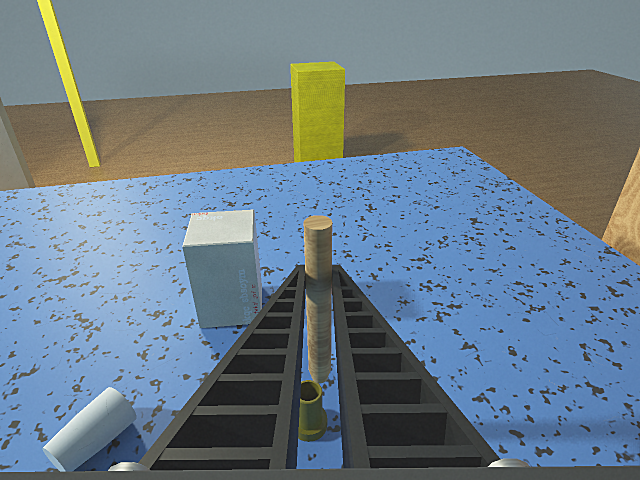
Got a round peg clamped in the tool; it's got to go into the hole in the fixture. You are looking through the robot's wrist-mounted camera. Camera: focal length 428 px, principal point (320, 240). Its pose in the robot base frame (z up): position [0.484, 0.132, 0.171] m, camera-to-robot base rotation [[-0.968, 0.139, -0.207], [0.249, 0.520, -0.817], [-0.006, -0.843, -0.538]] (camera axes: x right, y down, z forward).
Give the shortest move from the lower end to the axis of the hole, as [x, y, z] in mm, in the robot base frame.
[3.9, -4.8, 0.0]
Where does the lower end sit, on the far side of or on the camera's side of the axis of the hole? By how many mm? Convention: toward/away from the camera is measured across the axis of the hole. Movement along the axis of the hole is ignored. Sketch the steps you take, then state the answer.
Lower end at (319, 377), hole at (308, 391)
Gap along the axis ≈ 13.1 mm
Pushed straight in, it lands at (320, 398)
Its miss has a component of 7.8 px towards the camera
Scale that way ≈ 2.05 px/mm
Offset = 7.8 / 2.05 = 3.8 mm
=> 3.8 mm to the camera's side
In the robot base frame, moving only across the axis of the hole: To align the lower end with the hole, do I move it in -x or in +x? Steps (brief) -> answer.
Move right ≈ -4.9 mm, along [-0.98, 0.22, 0.00]
Move away from the camera ≈ 3.8 mm, along [-0.22, -0.98, 0.00]
x: -4.9 × -0.98 + 3.8 × -0.22 = 4.0 mm
=> +x
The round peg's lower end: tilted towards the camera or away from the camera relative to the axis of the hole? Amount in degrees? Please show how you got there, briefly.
Lower end at (319, 377)
50 mm back along its center line: (318, 275)
If it were straight, that would be at (319, 275)
The difference has a component of 0.1 px towards the camera
At about 1.85 px/mm, that's 0.1 / 1.85 = 0.1 mm
Its rear end leans asin(0.1 / 50) = 0° that way
=> 0 degrees
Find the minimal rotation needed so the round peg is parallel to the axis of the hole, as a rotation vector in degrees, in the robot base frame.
[0, 0, 0]
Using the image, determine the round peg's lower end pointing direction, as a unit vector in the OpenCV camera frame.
[0.01, 0.84, 0.54]
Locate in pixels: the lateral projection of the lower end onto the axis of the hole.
(307, 369)
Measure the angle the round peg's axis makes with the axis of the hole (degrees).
0
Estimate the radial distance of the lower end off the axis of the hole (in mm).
6.2
